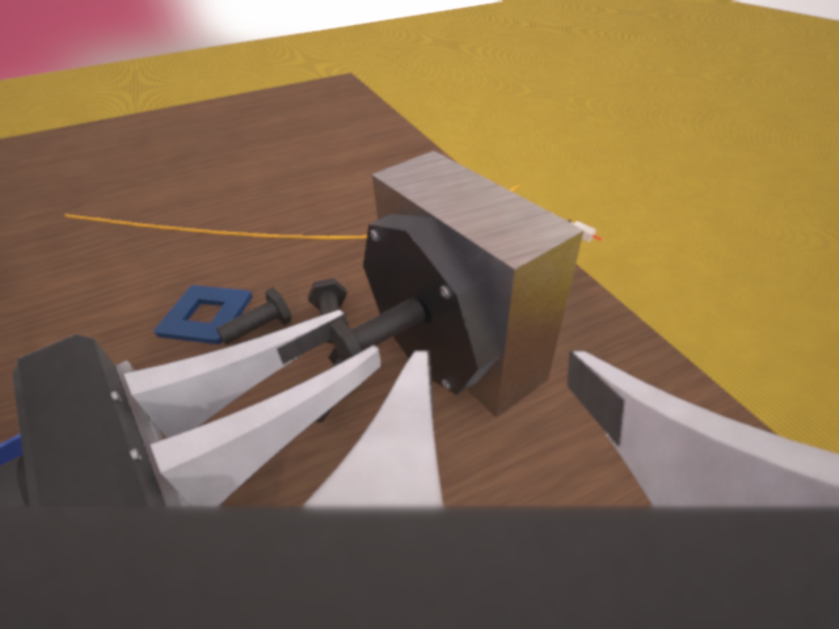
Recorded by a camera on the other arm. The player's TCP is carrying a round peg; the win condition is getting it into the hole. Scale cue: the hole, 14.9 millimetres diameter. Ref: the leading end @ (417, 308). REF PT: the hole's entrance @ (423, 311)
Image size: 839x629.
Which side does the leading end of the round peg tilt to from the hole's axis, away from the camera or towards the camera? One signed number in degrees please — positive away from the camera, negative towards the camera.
-1
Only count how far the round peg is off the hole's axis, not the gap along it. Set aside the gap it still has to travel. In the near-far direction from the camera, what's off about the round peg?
It's too far from the camera.
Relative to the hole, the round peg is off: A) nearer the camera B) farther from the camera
B
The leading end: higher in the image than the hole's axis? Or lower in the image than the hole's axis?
higher
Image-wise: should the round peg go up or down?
Down
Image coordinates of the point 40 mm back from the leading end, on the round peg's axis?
(355, 342)
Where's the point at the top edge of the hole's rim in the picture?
(417, 299)
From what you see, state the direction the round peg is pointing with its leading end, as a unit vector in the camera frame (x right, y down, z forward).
[0.81, -0.44, 0.39]
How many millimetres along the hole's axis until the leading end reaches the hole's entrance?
1.1 mm
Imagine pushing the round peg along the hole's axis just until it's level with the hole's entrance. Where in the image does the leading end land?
(419, 308)
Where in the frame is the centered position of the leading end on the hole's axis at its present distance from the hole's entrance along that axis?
(422, 312)
